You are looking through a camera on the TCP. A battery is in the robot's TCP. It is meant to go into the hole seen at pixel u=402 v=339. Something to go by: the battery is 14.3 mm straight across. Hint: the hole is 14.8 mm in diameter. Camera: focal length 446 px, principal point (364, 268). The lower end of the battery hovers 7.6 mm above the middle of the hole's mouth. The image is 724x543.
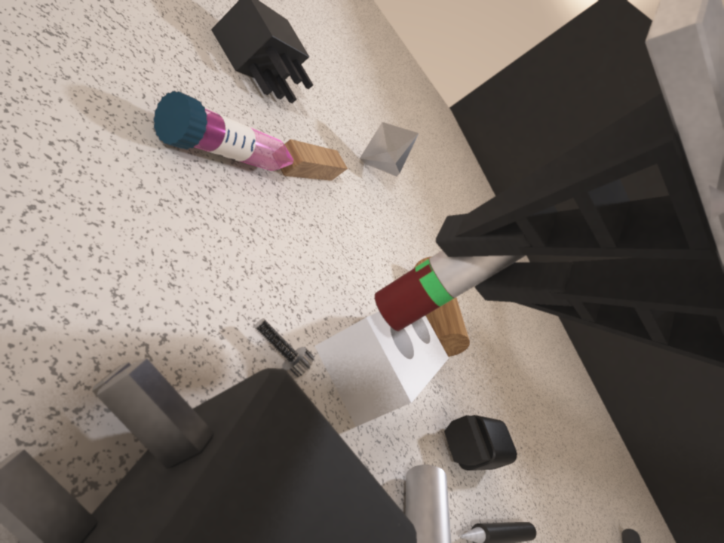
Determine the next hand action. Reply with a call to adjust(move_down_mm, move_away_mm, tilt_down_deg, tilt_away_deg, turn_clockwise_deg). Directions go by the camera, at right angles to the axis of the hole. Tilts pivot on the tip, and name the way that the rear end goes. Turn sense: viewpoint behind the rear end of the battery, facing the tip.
adjust(10.6, 18.5, 3, -6, 0)
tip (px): (386, 312)
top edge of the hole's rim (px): (392, 321)
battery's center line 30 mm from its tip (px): (468, 261)
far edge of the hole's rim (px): (408, 335)
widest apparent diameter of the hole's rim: 42 px
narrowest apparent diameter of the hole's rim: 16 px
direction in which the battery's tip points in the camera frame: [-0.80, 0.53, 0.28]
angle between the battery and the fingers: 43°
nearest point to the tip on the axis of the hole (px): (420, 330)
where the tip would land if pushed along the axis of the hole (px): (367, 322)
